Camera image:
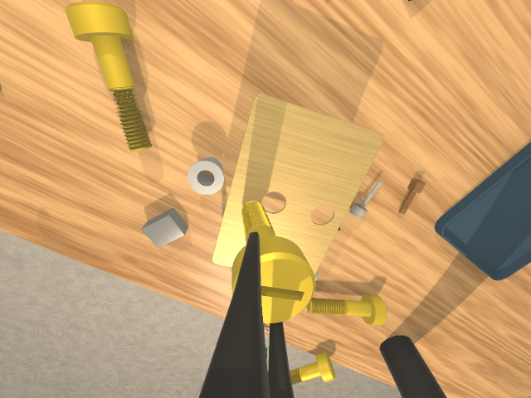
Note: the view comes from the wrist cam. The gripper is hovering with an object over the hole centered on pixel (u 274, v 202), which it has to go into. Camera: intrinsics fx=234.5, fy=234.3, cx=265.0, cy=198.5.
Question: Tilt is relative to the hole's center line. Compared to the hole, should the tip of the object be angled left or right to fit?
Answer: Right.
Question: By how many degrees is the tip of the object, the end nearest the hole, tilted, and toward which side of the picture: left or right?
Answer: 6° to the left
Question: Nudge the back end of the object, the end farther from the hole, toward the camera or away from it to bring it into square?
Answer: Away from it
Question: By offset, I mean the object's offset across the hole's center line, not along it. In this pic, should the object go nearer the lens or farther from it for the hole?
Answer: Nearer
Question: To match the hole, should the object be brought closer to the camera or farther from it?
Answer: Closer
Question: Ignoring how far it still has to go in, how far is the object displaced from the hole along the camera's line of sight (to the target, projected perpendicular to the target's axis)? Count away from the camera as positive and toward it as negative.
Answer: +4.3 mm
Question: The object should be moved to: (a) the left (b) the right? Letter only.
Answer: b
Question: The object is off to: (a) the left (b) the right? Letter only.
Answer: a
